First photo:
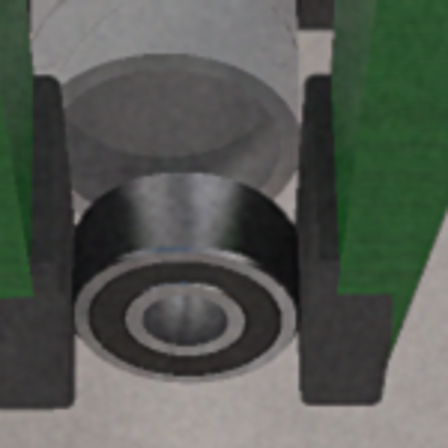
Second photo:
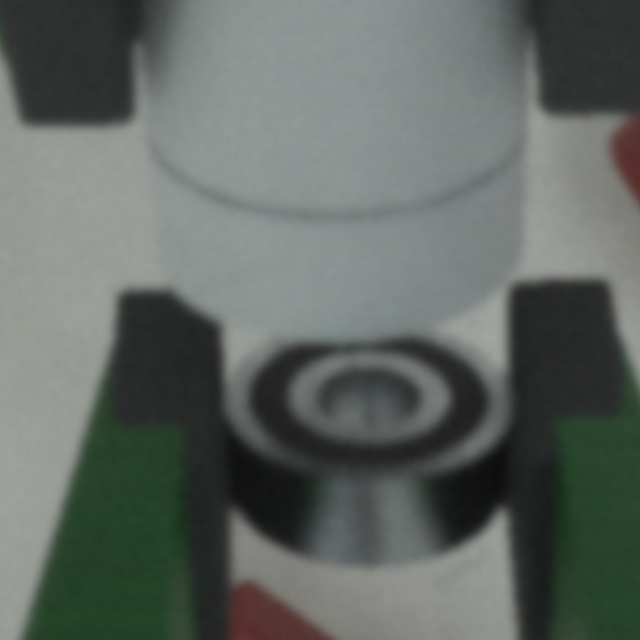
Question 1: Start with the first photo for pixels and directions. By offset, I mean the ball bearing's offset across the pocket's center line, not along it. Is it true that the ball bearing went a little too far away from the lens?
No
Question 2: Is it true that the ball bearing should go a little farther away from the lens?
Yes
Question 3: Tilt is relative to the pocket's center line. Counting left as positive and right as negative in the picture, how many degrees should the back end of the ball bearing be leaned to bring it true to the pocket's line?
-2°
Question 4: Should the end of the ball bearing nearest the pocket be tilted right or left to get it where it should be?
left
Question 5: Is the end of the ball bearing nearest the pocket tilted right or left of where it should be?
right
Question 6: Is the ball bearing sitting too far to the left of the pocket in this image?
No
